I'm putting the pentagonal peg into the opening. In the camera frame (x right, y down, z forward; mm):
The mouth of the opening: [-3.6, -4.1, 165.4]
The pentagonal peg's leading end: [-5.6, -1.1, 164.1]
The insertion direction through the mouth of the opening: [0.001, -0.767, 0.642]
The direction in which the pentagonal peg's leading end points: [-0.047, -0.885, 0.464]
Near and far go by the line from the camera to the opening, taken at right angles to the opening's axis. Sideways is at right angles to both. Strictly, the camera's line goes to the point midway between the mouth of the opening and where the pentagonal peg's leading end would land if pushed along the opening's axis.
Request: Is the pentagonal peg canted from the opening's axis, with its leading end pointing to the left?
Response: Yes
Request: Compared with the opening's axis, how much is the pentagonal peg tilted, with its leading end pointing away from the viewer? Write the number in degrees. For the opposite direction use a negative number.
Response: -12
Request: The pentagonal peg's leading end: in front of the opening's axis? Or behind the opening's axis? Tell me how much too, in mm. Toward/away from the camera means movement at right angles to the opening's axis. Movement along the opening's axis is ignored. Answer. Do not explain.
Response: 1.0 mm behind
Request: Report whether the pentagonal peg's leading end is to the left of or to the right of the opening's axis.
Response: Left
